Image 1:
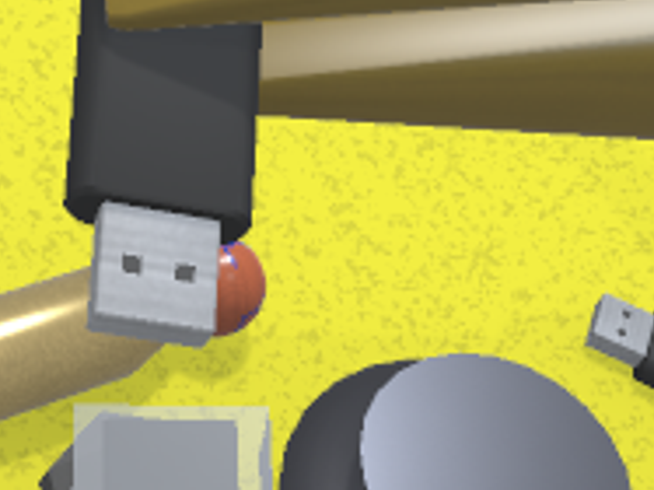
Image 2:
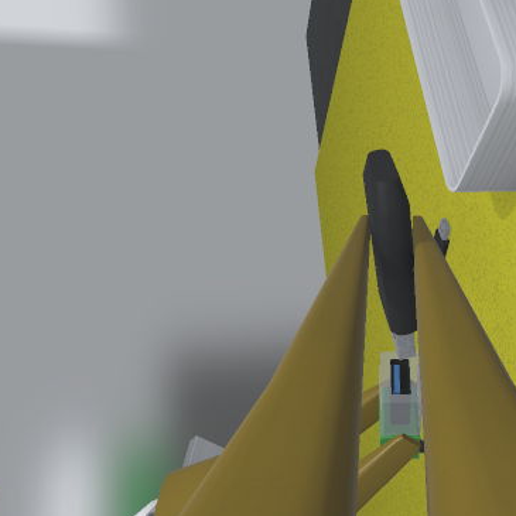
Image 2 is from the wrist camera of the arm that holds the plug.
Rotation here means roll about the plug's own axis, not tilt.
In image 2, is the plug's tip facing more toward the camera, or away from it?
Away
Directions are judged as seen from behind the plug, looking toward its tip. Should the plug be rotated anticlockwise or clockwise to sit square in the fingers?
Clockwise
